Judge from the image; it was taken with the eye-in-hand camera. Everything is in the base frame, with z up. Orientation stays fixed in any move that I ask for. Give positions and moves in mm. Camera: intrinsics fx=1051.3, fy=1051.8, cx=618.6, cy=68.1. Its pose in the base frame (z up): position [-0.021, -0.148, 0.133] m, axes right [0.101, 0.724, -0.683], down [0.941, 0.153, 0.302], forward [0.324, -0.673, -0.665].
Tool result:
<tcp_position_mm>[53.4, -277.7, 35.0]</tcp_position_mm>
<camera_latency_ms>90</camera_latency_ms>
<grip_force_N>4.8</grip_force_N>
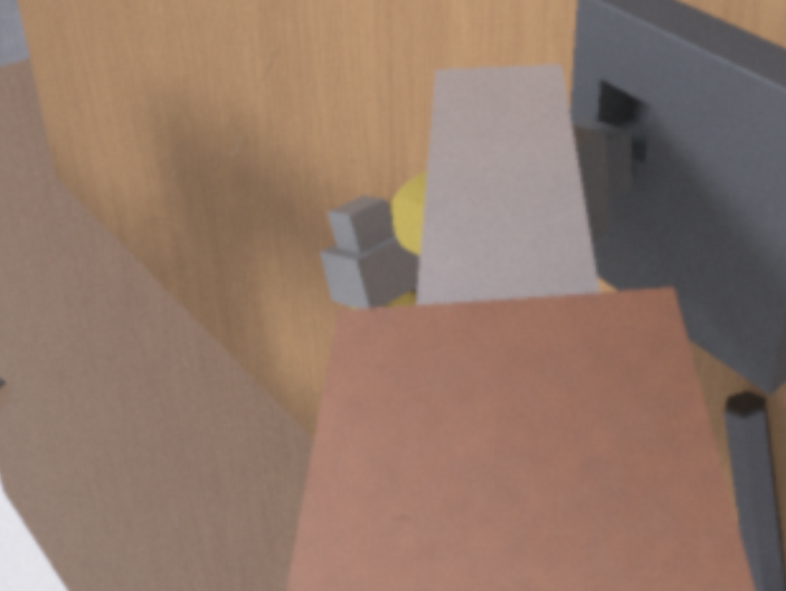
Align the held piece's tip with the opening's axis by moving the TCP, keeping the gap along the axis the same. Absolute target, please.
[46.9, -274.0, 35.0]
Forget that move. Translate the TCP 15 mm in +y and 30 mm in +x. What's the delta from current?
[30.0, 15.0, 0.0]
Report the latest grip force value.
4.8 N
